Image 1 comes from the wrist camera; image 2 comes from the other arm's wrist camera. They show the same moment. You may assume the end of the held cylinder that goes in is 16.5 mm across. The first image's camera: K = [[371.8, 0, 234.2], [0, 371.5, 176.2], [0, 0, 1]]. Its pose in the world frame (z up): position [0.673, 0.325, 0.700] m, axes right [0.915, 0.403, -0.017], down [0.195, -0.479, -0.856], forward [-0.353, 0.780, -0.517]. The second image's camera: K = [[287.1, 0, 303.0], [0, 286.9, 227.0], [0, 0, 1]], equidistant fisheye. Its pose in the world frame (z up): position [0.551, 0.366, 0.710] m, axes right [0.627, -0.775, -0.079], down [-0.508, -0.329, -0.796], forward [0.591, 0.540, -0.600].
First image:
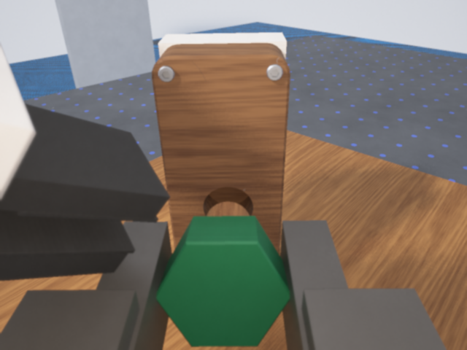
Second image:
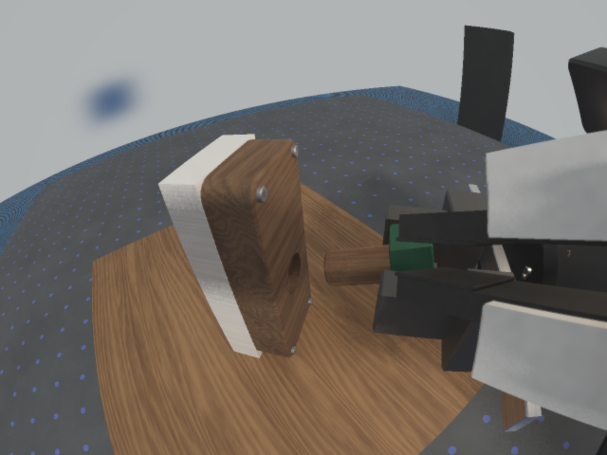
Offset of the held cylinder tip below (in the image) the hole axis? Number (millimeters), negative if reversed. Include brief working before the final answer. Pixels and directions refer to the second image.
Tip at [329, 268], hole at [294, 273]
Gap along the axis ≈ 17.5 mm
Pushed straight in, it lands at [293, 263]
Its miss has a component of 9.7 px toward the top of the picture
Scale that way ≈ 2.08 px/mm
Offset = 9.7 / 2.08 = 4.7 mm
Answer: -4.7
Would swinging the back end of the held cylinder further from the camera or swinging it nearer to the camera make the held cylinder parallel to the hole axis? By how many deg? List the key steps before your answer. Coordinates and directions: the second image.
If it were straight, the held cylinder would be seen about 81° from end-on
It's seen about 70° from end-on
Its back end leans 81 - 70 = 11° nearer to the camera, so its tip points further from the camera
Answer: Further, 11 degrees
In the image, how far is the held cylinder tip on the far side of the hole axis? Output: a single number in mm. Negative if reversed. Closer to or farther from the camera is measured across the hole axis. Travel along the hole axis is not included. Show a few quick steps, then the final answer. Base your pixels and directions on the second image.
The second image: tip at [329, 268], hole at [294, 273]
The first image: tip at [228, 222], hole at [228, 208]
Let g be the gap along the axis, d the offset away from the second image's camera, and s the offset downward in the second image
s ≈ -4.7 mm
In the second image it looks 15.7 mm out along the axis: 0.96 g + 0.27 d = 15.7
In the first image it looks 0.2 mm across the axis (right is positive): 0.72 d - 0.69 s = 0.2
Solving: g = 17.5 mm, d = -4.2 mm
Answer: -4.2
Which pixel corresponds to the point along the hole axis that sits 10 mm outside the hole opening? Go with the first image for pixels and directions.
[227, 223]
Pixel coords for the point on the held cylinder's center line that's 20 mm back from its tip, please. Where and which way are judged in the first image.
[226, 247]
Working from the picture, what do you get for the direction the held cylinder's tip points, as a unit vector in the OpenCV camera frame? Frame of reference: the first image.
[0.01, -0.27, 0.96]
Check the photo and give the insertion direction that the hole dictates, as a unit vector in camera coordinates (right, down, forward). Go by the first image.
[0.01, -0.52, 0.86]
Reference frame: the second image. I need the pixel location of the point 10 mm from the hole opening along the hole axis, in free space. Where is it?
[314, 276]
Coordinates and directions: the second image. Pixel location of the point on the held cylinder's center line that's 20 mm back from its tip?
[372, 265]
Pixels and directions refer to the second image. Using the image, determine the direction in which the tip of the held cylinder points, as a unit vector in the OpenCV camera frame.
[-0.91, 0.12, 0.41]
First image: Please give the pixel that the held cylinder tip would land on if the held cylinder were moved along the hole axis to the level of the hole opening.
[229, 195]
